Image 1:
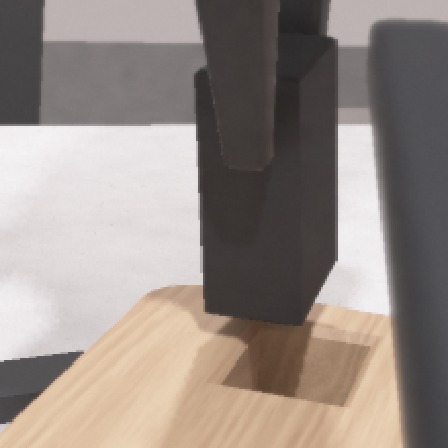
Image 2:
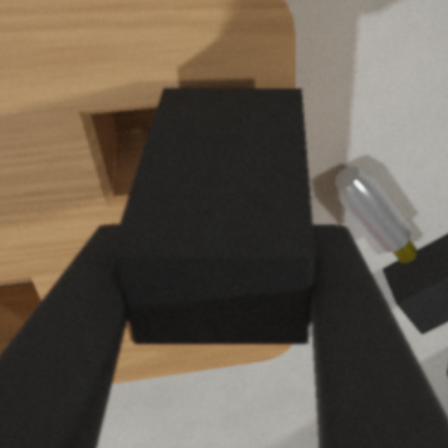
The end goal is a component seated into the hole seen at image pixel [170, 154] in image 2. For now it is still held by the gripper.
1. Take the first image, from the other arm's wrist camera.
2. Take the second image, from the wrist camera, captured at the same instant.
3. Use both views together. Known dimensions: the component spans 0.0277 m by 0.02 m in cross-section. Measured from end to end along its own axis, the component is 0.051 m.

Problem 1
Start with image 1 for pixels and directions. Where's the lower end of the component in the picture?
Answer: (273, 288)
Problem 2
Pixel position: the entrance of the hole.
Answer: (298, 358)
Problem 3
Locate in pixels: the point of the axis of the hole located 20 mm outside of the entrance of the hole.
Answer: (306, 258)
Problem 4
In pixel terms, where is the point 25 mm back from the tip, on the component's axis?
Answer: (271, 175)
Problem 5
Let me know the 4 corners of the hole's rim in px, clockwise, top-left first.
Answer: (261, 319), (371, 338), (341, 402), (217, 379)
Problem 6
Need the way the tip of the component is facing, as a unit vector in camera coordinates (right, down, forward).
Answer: [0.02, 0.95, 0.30]
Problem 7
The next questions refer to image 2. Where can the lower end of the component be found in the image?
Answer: (235, 129)
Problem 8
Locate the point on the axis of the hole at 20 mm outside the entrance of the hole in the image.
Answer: (172, 210)
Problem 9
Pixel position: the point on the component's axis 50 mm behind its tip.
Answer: (217, 301)
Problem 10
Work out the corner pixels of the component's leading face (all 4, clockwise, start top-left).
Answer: (168, 89), (297, 90), (295, 166), (177, 165)
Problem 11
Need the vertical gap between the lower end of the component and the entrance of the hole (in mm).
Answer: 7.3 mm
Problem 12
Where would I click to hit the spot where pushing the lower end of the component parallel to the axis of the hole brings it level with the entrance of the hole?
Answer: (231, 111)
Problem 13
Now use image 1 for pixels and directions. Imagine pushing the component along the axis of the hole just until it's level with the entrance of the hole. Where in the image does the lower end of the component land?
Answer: (270, 322)
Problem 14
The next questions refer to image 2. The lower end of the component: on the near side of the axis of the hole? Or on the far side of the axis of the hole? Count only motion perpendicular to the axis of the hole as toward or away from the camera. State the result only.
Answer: near side
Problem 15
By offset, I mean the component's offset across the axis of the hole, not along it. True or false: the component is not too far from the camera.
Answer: True
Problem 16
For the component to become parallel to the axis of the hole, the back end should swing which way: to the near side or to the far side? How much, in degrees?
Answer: far side, 2.8°
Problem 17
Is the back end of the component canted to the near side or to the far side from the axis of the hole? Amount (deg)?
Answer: near side, 2.8°
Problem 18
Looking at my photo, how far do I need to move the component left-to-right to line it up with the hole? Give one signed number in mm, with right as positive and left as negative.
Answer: -14.8 mm
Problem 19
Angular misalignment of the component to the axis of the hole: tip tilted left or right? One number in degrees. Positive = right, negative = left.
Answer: 8.9
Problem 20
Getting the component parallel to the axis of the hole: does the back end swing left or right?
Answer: right
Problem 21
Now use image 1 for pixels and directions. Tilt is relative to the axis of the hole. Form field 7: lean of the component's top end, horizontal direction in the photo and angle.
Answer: Left, 4.7°
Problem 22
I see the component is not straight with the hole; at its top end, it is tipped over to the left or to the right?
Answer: It is tipped to the left.
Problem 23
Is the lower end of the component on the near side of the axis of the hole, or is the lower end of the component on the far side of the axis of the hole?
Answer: far side
